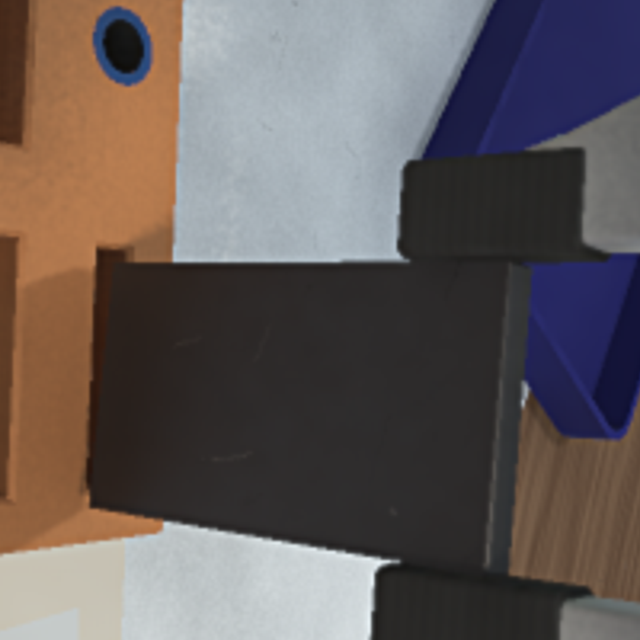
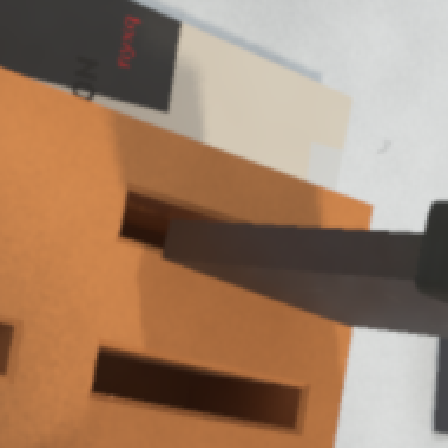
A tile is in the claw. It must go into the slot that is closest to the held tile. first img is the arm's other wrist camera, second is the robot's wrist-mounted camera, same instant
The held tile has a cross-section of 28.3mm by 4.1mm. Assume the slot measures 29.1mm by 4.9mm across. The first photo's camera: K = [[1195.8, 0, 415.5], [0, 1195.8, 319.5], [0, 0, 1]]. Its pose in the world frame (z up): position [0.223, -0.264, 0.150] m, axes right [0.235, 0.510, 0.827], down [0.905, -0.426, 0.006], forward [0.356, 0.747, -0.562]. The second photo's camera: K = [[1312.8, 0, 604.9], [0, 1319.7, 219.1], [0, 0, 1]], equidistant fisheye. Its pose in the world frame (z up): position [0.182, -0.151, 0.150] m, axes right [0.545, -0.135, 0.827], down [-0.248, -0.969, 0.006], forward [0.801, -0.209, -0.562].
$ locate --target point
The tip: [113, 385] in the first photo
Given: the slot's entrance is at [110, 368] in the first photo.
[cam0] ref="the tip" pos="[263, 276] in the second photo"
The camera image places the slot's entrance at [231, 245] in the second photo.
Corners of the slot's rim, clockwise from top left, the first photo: [99, 246], [130, 250], [120, 488], [89, 490]
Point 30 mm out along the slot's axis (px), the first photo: [302, 376]
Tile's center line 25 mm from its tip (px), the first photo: [273, 398]
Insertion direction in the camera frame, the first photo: [-0.83, -0.01, 0.56]
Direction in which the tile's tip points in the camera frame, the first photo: [-0.81, -0.02, 0.58]
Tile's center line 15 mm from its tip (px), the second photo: [362, 285]
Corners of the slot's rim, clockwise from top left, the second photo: [131, 189], [328, 252], [321, 293], [122, 236]
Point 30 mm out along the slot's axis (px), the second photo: [436, 251]
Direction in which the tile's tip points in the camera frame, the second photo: [-0.83, -0.03, 0.55]
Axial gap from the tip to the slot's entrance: 4.0 mm
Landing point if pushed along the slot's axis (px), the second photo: [239, 275]
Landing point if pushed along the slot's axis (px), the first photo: [90, 384]
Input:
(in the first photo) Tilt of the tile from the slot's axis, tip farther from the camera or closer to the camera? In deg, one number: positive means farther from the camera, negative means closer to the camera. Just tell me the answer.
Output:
1
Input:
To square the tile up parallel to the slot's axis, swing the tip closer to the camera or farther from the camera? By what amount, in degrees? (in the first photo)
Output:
1 degree closer
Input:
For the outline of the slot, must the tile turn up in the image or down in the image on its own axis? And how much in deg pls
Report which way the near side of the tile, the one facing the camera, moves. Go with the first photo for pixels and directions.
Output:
4 degrees down
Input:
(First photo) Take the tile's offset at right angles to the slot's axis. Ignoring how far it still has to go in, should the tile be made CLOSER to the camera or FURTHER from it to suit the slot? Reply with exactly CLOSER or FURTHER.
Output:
FURTHER
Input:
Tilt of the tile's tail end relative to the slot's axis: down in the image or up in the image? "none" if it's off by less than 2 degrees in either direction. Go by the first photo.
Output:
none
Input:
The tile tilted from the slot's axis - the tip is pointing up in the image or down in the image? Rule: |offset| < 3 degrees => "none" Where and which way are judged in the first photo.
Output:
none
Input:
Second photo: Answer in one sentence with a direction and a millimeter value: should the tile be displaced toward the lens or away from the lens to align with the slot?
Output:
It should be displaced 1.3 mm toward the lens.
